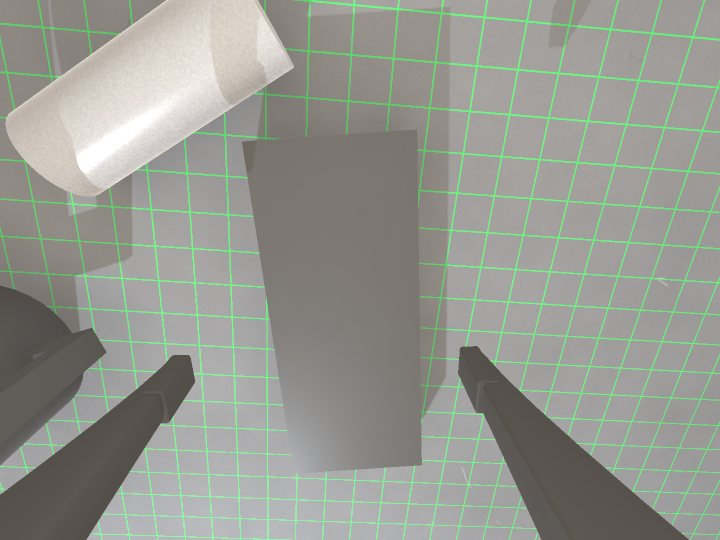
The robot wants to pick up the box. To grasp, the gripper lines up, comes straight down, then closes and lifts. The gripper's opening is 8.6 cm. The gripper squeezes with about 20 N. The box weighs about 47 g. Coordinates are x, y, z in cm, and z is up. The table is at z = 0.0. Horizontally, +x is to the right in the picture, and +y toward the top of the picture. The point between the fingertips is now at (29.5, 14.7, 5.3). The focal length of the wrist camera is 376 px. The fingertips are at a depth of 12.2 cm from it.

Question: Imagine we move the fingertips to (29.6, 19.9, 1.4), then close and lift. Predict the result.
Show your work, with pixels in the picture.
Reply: Open fingertips: (217, 190) and (444, 185)
Their height above the table: 1.4 cm
Way in: clear.
The fingers overlap it by 0.7 cm from their tips.
Width at the pads: 6.0 cm
Once gripped, the pads press on it head-on.
Weight: about 47 g
Center of mass: (346, 317), 5.6 cm horizontally from the middle of where it's gripped
The pads can hold that.
Answer: It's held firmly, and lifts cleanly.

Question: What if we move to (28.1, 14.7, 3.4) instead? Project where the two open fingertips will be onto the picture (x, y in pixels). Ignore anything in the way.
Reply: (176, 339) and (407, 332)

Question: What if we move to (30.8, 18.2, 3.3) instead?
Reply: (238, 248) and (487, 241)

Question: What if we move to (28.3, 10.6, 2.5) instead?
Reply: (203, 414) and (404, 408)

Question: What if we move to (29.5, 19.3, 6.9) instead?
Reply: (136, 243) and (489, 233)

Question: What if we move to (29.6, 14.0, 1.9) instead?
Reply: (230, 336) and (436, 330)

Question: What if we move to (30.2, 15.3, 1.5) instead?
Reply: (243, 305) and (450, 299)
